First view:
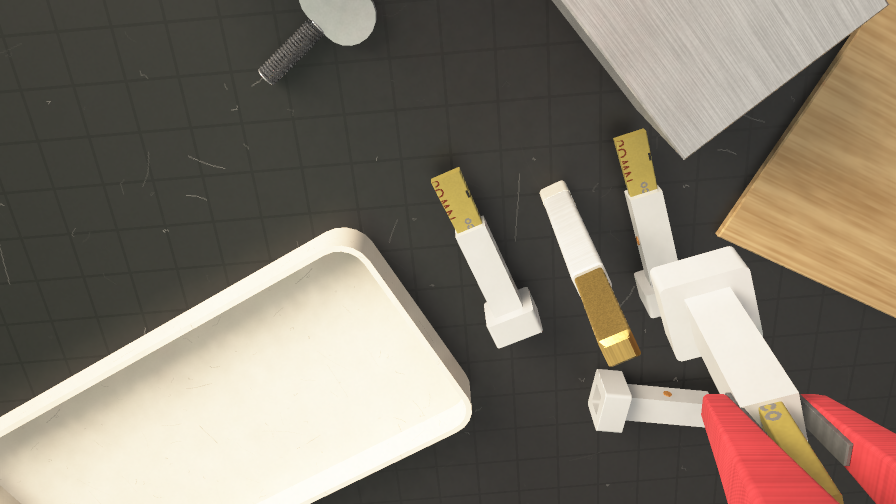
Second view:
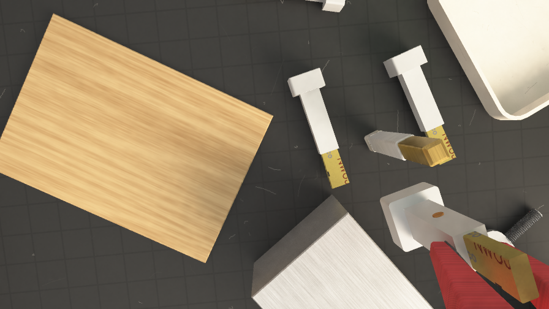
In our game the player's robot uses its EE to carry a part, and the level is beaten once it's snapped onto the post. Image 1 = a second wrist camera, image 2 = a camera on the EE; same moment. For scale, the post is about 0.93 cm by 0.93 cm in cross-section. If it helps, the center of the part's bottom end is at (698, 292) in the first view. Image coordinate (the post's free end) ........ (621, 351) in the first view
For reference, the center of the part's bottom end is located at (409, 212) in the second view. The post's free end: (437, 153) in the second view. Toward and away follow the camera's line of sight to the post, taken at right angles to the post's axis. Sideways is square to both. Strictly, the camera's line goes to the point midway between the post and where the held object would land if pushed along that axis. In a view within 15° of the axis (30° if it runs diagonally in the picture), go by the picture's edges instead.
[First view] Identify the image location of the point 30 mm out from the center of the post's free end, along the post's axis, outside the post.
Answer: (651, 424)

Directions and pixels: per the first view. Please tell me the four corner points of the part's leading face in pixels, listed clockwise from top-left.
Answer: (648, 268), (733, 244), (748, 315), (666, 337)

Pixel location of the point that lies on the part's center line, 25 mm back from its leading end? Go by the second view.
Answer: (436, 228)

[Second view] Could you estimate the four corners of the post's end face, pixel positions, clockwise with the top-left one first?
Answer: (426, 149), (441, 141), (448, 156), (433, 164)

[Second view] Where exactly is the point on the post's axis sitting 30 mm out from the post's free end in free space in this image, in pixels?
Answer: (468, 159)

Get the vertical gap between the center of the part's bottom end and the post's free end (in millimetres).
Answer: 10

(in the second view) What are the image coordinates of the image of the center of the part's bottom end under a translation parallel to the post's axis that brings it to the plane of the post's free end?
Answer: (402, 208)

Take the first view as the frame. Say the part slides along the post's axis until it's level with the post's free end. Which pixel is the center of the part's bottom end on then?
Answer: (686, 273)

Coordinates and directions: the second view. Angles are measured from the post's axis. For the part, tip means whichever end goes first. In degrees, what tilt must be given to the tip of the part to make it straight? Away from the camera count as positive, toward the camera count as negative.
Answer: +3°

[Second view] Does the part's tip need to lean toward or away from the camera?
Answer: It needs to lean away from the camera.

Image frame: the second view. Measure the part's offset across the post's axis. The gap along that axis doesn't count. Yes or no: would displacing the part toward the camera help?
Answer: No

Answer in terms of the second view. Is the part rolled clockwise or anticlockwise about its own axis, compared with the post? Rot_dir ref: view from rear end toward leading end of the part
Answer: Clockwise

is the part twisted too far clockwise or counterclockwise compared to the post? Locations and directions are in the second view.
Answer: clockwise

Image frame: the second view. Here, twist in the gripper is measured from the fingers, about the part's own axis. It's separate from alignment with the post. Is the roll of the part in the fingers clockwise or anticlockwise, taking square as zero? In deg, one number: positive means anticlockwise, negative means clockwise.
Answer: +20

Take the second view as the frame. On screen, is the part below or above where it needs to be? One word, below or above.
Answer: below

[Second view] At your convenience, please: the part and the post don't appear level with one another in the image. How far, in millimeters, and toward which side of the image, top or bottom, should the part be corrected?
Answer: Toward the top, 27 mm

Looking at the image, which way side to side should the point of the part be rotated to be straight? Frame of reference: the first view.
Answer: Left
